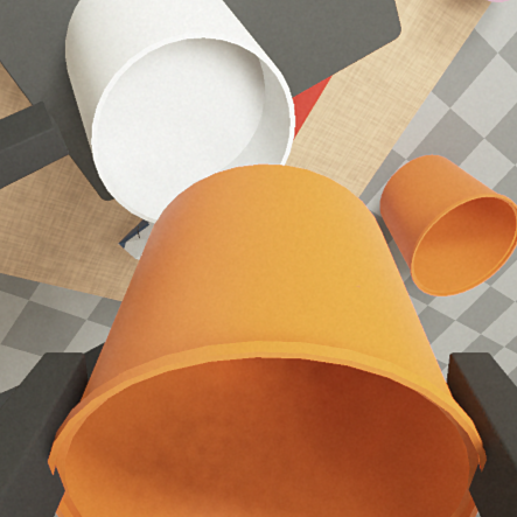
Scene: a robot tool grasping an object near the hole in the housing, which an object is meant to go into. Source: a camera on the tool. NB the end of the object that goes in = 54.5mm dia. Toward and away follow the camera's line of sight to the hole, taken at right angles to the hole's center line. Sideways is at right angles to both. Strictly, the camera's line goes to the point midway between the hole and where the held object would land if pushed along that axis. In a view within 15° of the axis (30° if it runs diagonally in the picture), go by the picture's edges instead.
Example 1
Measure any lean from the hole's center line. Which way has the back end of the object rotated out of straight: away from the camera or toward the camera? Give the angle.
Toward the camera, 7.0°
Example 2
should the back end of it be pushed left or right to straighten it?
right
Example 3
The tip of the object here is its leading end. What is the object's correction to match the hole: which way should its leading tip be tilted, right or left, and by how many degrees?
Left, 16.8 degrees
